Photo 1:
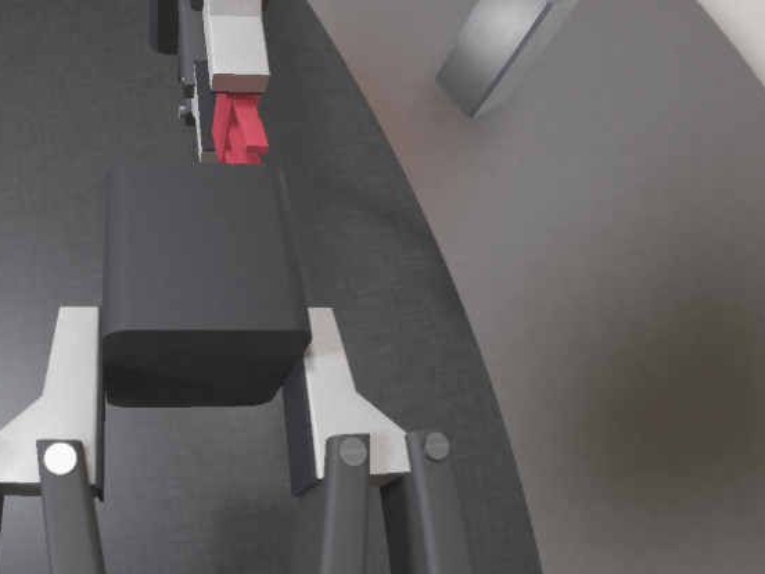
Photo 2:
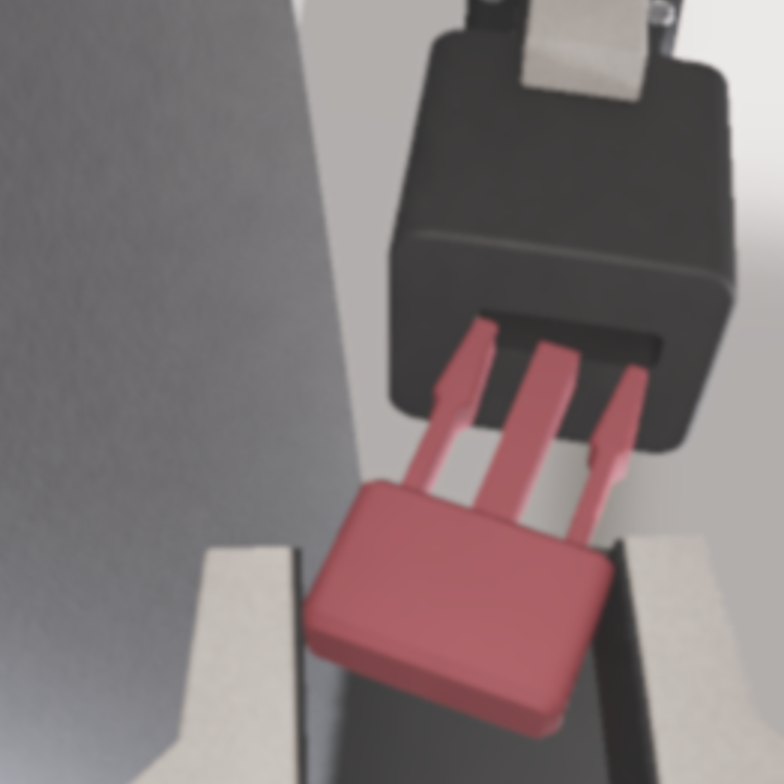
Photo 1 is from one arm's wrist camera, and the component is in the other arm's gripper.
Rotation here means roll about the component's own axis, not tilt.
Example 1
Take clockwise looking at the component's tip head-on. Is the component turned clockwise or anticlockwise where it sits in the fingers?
clockwise
